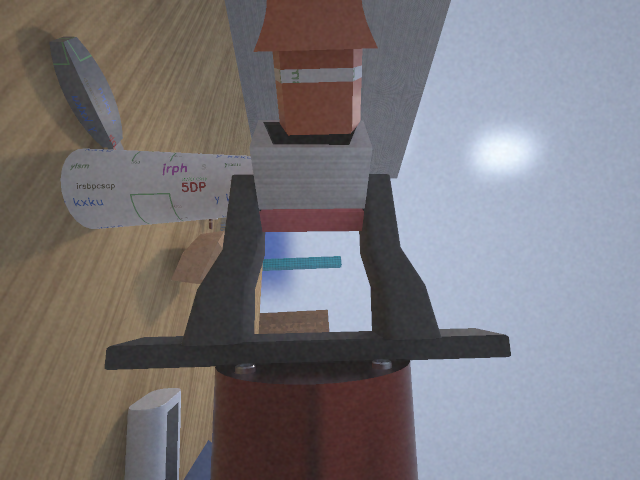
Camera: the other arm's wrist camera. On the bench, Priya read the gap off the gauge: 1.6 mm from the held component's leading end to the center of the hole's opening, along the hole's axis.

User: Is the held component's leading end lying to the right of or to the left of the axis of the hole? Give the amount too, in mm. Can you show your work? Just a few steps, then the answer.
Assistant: Tip at (319, 129), hole at (311, 132)
Gap along the axis ≈ 1.6 mm
Pushed straight in, it lands at (319, 135)
Its miss has a component of 8.3 px to the right
Scale that way ≈ 3.55 px/mm
Offset = 8.3 / 3.55 = 2.3 mm
So: 2.3 mm right
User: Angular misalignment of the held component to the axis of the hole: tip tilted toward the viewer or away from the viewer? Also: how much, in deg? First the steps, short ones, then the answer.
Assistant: Tip at (319, 129)
20 mm back along its center line: (316, 44)
If it were straight, that would be at (320, 45)
The difference has a component of 3.0 px away from the viewer
At about 0.84 px/mm, that's 3.0 / 0.84 = 3.6 mm
Its rear end leans asin(3.6 / 20) = 10° that way, so its tip points toward the viewer
So: 10 deg toward
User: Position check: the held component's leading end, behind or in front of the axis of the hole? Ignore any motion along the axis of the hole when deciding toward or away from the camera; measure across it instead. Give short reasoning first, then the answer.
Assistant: Tip at (319, 129), hole at (311, 132)
Gap along the axis ≈ 1.6 mm
Pushed straight in, it lands at (319, 135)
Its miss has a component of 2.5 px toward the viewer
Scale that way ≈ 1.48 px/mm
Offset = 2.5 / 1.48 = 1.7 mm
So: In front
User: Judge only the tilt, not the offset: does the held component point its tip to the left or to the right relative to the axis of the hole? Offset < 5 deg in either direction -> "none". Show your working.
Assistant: Tip at (319, 129)
20 mm back along its center line: (316, 44)
If it were straight, that would be at (320, 45)
The difference has a component of 3.5 px to the left
At about 4.21 px/mm, that's 3.5 / 4.21 = 0.8 mm
Its rear end leans asin(0.8 / 20) = 2° that way, so its tip points to the right
So: none
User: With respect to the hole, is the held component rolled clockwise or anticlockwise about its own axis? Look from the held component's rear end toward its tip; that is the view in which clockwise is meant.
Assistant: Clockwise
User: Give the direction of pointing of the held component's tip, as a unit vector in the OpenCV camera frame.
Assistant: [0.02, 0.85, 0.52]
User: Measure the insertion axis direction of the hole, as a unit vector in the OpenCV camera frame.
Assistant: [-0.02, 0.75, 0.67]
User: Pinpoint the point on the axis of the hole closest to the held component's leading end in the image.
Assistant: (311, 127)
